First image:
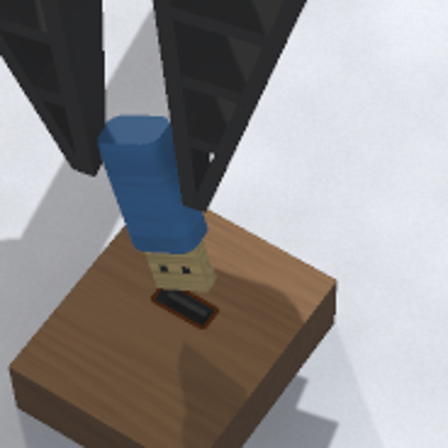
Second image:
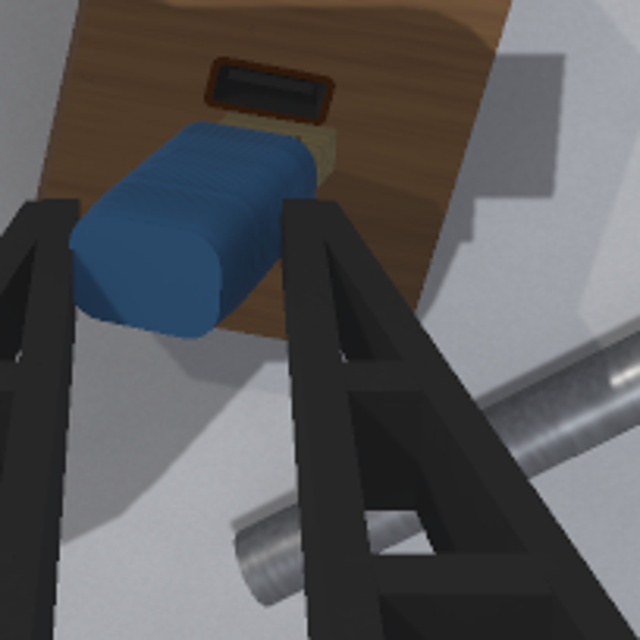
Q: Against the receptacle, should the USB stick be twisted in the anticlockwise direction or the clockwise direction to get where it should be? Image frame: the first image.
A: clockwise
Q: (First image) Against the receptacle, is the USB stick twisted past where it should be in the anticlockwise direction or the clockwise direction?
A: anticlockwise
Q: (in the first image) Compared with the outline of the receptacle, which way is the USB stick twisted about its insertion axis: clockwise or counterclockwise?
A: It's twisted counterclockwise.
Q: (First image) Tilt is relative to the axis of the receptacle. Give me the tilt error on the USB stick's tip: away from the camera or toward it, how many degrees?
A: Toward the camera, 22°
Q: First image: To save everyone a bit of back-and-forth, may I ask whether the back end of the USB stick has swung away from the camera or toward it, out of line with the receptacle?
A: Away
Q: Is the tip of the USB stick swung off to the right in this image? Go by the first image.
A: Yes.
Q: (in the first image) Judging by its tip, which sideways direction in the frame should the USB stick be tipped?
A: Left
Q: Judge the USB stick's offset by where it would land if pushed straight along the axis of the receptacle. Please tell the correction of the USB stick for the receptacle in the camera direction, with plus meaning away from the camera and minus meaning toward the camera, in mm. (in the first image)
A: +0.6 mm
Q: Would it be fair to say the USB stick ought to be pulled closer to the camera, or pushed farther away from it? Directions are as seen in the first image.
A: pushed
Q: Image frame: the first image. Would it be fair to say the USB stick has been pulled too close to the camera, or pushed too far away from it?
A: pulled
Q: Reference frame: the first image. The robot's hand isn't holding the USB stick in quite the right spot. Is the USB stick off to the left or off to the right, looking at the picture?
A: It's off to the right.
